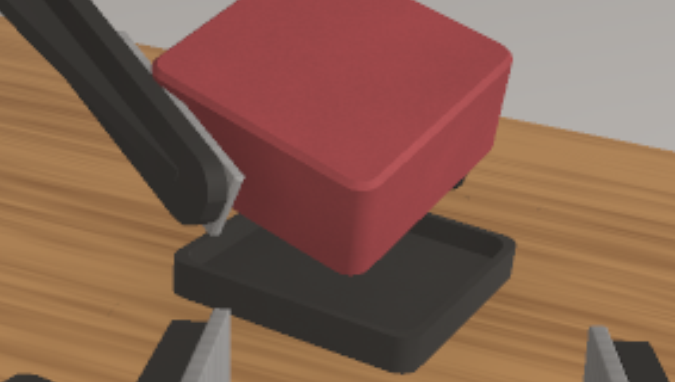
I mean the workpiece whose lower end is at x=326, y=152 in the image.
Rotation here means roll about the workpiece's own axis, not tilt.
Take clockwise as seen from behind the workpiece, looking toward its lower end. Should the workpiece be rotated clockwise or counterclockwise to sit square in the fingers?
clockwise

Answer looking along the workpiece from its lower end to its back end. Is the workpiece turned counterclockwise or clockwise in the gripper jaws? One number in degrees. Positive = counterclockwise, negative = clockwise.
-18

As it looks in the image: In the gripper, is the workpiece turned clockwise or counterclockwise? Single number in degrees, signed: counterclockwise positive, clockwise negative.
+18

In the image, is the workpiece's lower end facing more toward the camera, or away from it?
away

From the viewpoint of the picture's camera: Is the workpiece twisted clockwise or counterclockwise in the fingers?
counterclockwise
